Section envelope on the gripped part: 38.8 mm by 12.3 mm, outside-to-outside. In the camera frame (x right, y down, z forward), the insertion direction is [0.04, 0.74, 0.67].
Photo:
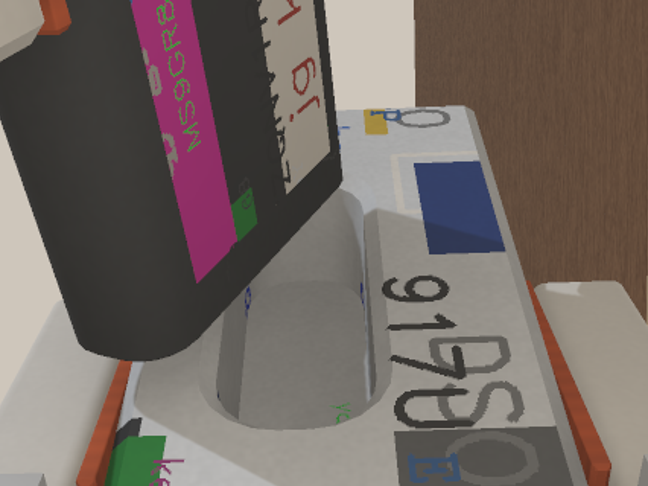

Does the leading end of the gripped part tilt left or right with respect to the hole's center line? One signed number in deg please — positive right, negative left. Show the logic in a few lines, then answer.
Leading end at [224, 247]
20 mm back along its center line: [183, 47]
If it were straight, that would be at [198, 52]
The difference has a component of 15.3 px left
At about 11.67 px/mm, that's 15.3 / 11.67 = 1.3 mm
Its rear end leans asin(1.3 / 20) = 4° that way, so its leading end points right
Answer: 4
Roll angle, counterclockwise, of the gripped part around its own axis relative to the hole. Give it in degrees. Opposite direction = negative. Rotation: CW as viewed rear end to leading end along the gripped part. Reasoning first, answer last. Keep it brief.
Across its leading end, its midline runs from [174, 240] to [278, 255]
Matched to the hole, that would run from [165, 253] to [285, 241]
So it's rolled about 26° clockwise
Answer: -26
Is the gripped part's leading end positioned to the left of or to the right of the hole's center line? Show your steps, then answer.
Leading end at [224, 247], hole at [297, 275]
Gap along the axis ≈ 4.0 mm
Pushed straight in, it lands at [229, 279]
Its miss has a component of 68.2 px left
Scale that way ≈ 9.62 px/mm
Offset = 68.2 / 9.62 = 7.1 mm
Answer: Left
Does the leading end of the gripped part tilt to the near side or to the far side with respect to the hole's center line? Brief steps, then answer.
Leading end at [224, 247]
20 mm back along its center line: [183, 47]
If it were straight, that would be at [198, 52]
The difference has a component of 7.8 px to the far side
At about 4.58 px/mm, that's 7.8 / 4.58 = 1.7 mm
Its rear end leans asin(1.7 / 20) = 5° that way, so its leading end points to the near side
Answer: Near side
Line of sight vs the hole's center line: 54°
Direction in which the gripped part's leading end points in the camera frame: [0.11, 0.79, 0.61]
